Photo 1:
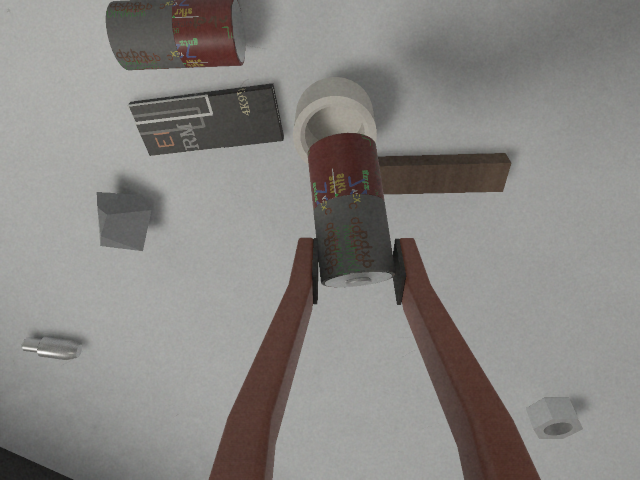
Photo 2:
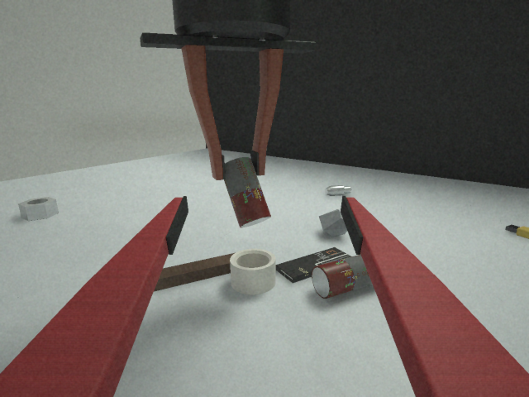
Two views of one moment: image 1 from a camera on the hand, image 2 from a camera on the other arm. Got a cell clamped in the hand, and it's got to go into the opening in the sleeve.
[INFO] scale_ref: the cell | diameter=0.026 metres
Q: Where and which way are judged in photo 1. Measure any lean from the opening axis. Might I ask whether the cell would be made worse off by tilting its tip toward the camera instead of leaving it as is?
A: Yes

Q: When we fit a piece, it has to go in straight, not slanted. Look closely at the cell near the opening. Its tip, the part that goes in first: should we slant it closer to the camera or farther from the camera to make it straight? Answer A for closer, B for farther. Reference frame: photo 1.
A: B

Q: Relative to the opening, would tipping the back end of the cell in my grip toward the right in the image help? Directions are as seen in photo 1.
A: No

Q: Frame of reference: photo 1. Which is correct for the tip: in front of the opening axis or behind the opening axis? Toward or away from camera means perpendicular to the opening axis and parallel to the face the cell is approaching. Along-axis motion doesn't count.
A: In front
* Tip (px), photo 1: (341, 150)
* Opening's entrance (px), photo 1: (334, 137)
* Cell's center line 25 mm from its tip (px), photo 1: (349, 212)
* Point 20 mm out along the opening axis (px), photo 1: (335, 159)
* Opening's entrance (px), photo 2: (252, 258)
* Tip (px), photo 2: (255, 222)
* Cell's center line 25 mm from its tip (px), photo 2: (245, 192)
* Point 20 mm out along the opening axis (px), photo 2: (252, 236)
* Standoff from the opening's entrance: 38.1 mm
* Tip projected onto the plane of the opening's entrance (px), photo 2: (256, 266)
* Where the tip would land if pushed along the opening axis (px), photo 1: (339, 108)

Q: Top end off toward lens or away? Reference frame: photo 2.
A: away

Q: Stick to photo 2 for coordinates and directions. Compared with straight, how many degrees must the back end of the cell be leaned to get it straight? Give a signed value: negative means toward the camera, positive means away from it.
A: -29.1°

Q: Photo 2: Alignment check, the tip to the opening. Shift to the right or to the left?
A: Left

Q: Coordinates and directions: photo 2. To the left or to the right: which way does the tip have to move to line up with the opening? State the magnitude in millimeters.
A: 3.1 mm left
